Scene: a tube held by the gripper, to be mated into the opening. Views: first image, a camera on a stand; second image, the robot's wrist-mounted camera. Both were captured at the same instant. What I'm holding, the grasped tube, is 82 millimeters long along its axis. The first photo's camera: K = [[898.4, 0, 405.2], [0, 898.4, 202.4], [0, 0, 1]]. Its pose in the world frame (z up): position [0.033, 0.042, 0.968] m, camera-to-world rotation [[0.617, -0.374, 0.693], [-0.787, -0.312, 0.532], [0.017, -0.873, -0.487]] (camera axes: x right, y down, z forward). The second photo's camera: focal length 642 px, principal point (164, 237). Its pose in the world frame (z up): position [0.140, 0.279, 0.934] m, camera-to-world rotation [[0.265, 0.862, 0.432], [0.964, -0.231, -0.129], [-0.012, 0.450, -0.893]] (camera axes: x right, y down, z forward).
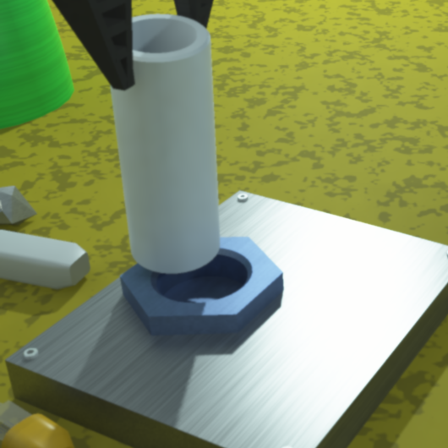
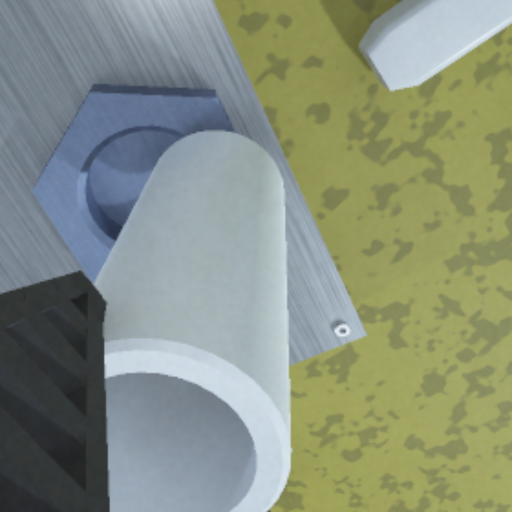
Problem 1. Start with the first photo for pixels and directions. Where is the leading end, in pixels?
(176, 244)

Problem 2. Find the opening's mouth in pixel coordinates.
(202, 273)

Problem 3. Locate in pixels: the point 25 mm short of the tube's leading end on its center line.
(171, 188)

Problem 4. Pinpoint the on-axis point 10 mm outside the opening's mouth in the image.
(199, 249)

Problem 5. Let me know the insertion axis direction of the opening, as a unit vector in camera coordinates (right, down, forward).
[-0.02, 0.87, 0.49]

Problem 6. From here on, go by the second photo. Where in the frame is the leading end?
(215, 195)

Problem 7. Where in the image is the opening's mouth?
(149, 196)

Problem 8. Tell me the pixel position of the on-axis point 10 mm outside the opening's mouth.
(148, 213)

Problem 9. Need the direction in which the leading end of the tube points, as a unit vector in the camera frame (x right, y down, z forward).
[0.16, -0.42, 0.89]

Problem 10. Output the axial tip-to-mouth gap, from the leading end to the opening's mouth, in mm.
4.9

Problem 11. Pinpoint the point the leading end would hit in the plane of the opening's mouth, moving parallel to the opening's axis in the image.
(214, 187)

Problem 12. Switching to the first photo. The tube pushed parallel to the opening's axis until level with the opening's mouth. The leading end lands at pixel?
(177, 256)

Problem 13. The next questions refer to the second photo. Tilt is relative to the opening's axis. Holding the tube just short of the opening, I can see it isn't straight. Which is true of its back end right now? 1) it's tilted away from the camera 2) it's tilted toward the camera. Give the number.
2

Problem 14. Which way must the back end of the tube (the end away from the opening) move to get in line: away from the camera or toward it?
Away from the camera

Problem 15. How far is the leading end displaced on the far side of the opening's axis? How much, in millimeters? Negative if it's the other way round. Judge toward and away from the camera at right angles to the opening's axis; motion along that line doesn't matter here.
-1.6

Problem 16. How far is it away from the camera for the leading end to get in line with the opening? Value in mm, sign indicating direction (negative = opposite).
1.6

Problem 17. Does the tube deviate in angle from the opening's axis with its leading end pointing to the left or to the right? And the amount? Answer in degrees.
8 degrees right

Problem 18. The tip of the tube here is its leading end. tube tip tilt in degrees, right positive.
8

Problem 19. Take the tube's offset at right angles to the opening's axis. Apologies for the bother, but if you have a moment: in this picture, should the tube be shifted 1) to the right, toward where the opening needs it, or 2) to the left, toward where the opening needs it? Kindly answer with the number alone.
2

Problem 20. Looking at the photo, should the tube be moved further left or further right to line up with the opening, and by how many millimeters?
Further left, 15.5 mm

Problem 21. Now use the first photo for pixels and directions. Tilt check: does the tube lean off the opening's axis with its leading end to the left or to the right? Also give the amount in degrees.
2 degrees left
